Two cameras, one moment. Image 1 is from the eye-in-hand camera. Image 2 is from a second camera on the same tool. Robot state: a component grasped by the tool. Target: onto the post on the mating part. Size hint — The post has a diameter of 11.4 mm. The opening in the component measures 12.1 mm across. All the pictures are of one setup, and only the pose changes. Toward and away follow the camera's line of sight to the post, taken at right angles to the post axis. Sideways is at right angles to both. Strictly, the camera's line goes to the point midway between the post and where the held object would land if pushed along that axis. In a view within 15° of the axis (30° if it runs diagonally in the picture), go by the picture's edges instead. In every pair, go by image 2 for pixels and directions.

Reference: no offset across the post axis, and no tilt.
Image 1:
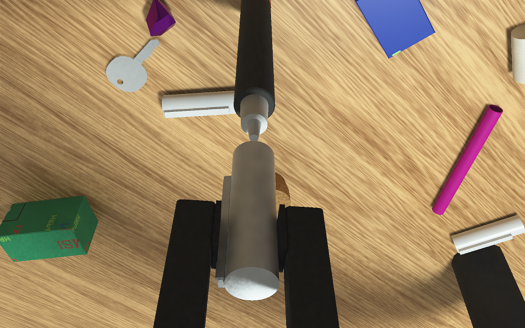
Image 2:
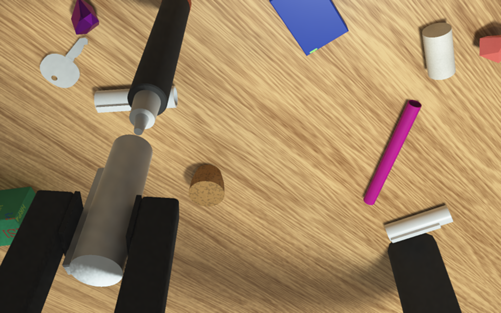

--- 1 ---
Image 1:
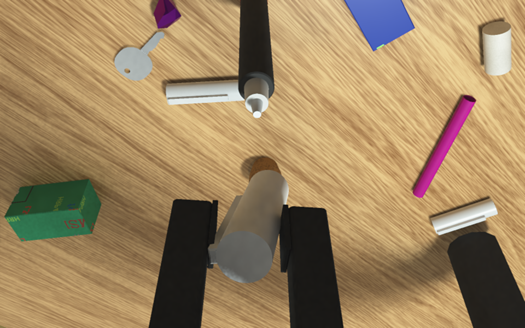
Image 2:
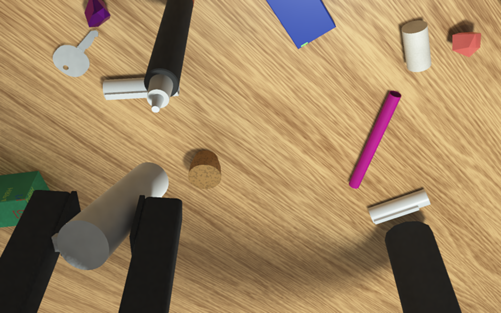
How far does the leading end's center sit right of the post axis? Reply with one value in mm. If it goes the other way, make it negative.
4.0
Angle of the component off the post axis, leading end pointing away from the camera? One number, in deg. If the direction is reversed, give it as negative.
21
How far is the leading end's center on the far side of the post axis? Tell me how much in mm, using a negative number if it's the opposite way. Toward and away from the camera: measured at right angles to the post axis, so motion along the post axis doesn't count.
1.6
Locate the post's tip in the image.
x=155, y=109
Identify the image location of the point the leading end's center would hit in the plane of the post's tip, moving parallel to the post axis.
x=163, y=114
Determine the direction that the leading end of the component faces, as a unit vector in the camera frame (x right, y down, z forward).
[0.14, -0.27, 0.95]

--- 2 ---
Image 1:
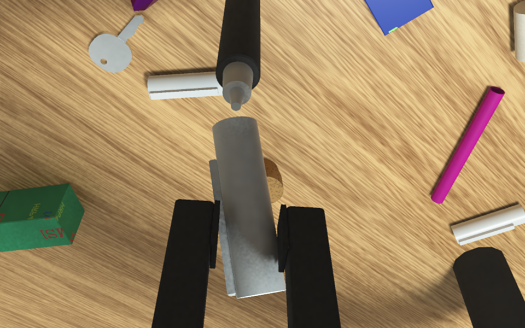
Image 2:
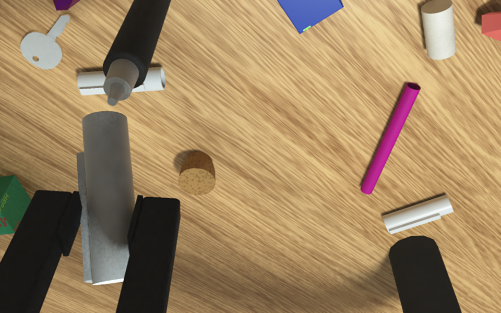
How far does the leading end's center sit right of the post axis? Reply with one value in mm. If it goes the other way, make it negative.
-0.1
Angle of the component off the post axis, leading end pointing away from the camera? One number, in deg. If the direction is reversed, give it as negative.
-26
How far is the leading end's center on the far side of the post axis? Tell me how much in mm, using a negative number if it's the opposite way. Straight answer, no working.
0.0
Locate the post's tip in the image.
x=112, y=101
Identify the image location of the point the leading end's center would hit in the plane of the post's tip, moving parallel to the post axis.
x=111, y=101
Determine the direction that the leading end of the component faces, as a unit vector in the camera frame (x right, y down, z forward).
[-0.16, -0.95, 0.28]

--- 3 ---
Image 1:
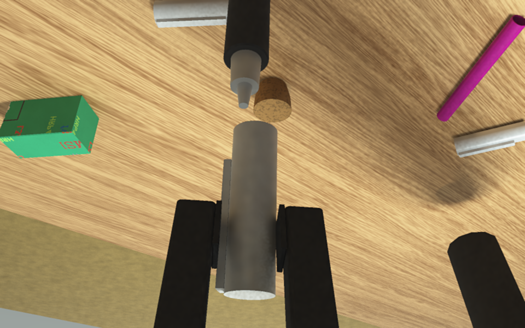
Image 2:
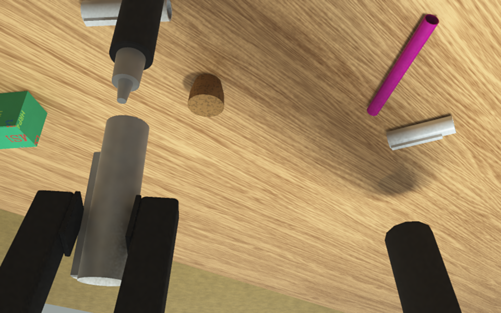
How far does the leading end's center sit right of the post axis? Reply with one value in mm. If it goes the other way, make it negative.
3.9
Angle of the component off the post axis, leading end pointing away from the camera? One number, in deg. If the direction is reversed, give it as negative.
-6
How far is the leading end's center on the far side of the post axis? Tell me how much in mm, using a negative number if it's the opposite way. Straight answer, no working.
-2.6
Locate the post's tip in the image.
x=121, y=101
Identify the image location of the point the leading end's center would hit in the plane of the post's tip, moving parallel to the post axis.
x=133, y=99
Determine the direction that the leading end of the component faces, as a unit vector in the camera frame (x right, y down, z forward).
[0.03, -0.90, 0.44]

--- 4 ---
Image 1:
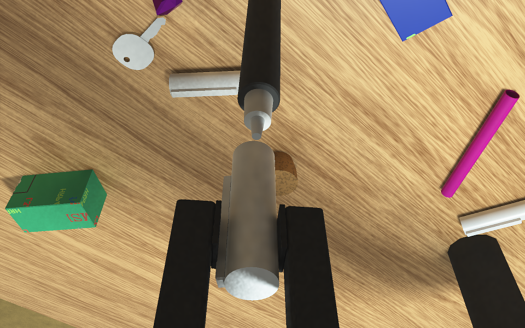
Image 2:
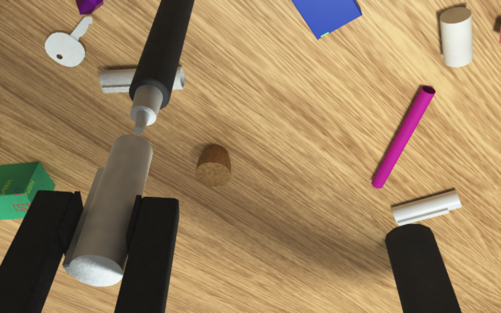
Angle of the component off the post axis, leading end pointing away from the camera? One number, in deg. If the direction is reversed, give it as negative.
5
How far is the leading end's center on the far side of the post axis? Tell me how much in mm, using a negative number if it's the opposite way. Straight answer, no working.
2.0
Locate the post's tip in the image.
x=138, y=130
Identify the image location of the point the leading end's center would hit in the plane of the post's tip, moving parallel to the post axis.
x=137, y=133
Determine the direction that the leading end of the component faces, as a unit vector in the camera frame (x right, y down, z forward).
[0.00, -0.64, 0.77]

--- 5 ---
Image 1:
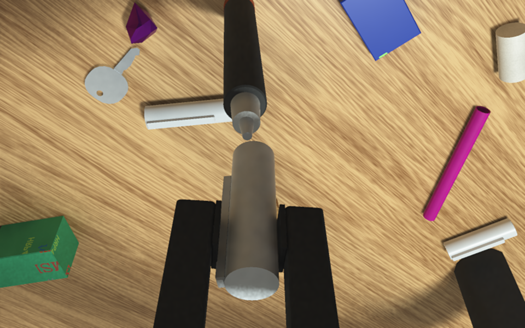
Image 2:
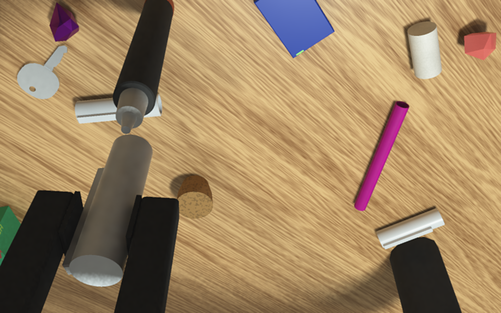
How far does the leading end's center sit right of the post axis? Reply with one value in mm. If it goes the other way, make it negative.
4.1
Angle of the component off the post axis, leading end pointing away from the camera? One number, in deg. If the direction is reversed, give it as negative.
-4
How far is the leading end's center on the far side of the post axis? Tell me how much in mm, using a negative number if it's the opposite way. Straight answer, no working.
5.5
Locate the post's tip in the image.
x=125, y=130
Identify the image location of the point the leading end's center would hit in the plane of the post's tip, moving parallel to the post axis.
x=134, y=144
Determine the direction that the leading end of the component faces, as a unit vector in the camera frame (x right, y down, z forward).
[0.00, -0.64, 0.77]
